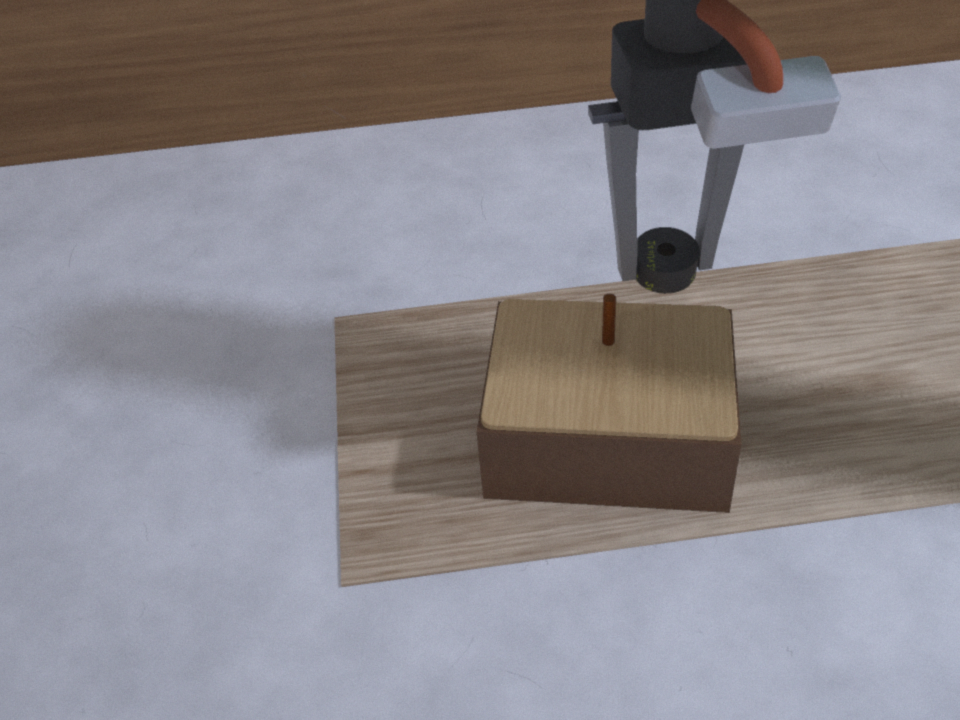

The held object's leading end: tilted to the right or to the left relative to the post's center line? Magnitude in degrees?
Left, 1 degree
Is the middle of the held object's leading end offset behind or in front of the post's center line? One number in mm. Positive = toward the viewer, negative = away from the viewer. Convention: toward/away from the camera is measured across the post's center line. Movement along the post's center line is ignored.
-21.2
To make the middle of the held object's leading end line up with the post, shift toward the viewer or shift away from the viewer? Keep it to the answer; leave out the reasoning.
Toward
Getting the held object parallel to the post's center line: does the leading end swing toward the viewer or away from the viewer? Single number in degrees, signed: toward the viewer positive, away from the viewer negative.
6
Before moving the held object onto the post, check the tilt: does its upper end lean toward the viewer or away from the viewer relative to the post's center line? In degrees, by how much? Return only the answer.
Toward, 6 degrees
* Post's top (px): (609, 297)
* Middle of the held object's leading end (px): (664, 270)
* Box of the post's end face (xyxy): [603, 293, 616, 302]
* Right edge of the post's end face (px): (616, 298)
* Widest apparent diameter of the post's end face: 13 px
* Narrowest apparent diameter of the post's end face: 9 px
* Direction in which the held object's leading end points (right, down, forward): [0.05, 0.63, 0.78]
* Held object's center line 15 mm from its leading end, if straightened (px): (665, 251)
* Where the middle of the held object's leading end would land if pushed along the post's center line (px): (663, 277)
